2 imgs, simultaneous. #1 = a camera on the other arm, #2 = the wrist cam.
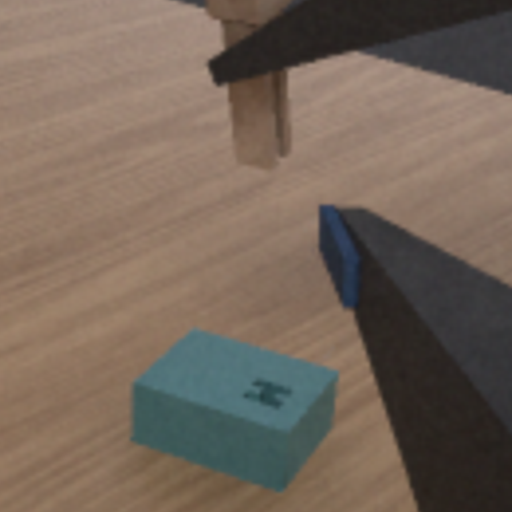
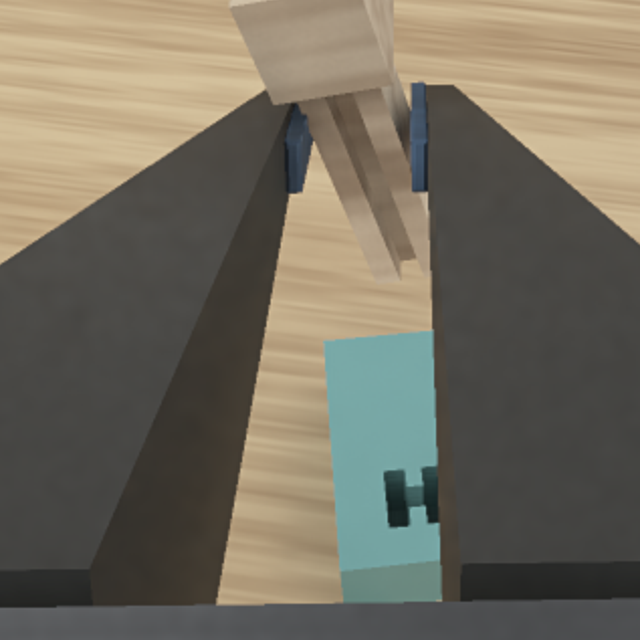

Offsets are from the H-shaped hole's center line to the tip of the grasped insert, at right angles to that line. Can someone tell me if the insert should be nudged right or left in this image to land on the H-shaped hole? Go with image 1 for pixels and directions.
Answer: It should be nudged right.
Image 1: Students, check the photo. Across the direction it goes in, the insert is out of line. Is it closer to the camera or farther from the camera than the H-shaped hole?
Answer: Farther
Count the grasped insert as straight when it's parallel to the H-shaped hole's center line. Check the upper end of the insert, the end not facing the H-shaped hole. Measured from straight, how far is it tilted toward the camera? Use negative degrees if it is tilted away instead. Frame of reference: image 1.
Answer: 11°
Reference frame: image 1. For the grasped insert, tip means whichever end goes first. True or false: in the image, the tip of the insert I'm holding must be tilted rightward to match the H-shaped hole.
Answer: False
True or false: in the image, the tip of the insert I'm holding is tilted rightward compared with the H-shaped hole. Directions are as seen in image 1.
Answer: True
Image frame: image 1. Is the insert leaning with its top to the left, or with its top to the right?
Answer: Top to the left
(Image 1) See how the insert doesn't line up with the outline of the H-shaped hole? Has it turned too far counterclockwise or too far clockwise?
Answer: clockwise
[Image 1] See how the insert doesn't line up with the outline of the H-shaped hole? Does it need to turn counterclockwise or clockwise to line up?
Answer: counterclockwise
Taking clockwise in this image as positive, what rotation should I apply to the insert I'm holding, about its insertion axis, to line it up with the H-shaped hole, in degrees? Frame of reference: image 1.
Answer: -6°
